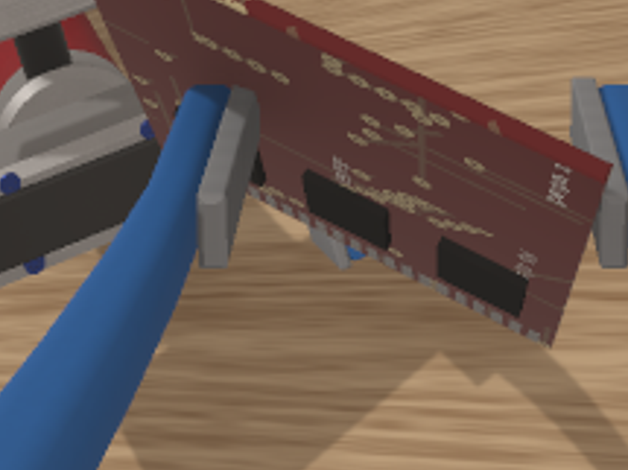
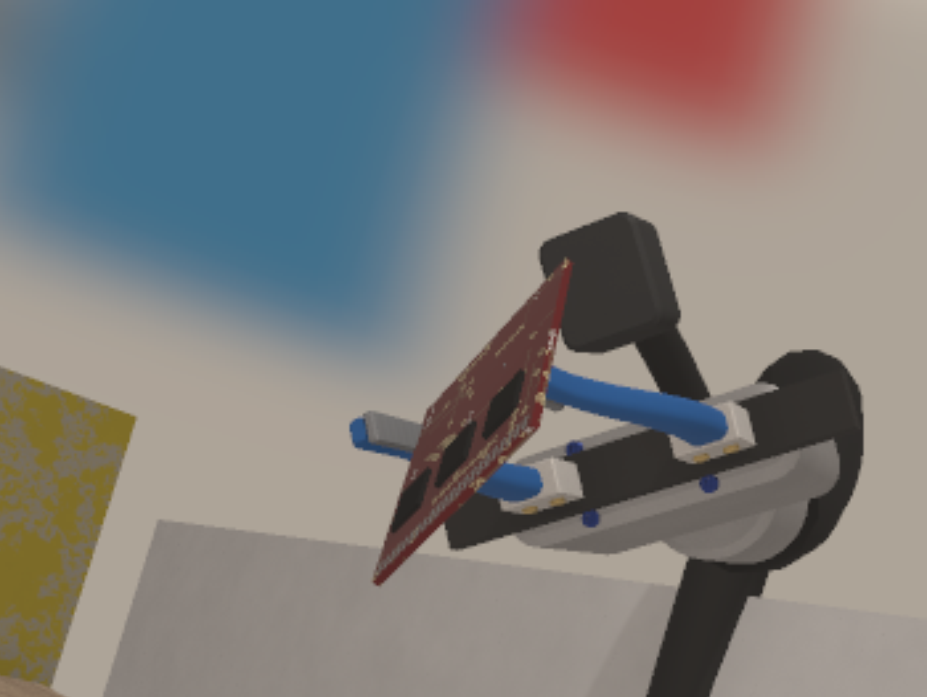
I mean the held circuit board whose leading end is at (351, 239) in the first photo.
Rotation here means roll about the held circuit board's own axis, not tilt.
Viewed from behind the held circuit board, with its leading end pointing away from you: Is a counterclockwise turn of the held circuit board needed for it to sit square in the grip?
Yes
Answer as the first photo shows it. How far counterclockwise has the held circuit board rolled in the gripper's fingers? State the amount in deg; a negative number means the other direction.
-26
